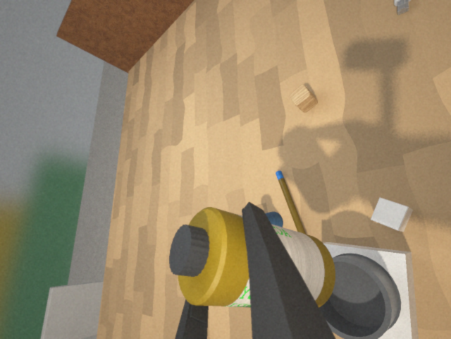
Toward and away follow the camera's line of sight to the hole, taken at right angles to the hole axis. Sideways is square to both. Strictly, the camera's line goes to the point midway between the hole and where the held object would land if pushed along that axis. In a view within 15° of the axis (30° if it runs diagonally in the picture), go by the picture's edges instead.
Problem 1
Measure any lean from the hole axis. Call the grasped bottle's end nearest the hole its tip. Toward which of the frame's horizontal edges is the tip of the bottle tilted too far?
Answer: Toward the bottom edge
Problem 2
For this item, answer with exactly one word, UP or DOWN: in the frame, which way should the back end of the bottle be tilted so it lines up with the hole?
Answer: DOWN
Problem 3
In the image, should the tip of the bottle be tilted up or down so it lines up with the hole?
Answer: up
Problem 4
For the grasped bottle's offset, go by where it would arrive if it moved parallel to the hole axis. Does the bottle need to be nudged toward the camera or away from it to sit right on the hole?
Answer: Toward it
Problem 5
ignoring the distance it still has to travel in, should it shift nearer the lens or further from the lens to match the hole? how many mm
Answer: nearer the lens, 2 mm
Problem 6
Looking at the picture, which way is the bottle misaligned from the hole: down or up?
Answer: Up
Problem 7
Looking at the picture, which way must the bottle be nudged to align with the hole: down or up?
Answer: Down
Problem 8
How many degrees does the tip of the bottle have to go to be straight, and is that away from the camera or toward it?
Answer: 8°, away from the camera
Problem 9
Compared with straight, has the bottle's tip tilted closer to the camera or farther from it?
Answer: Closer to the camera.
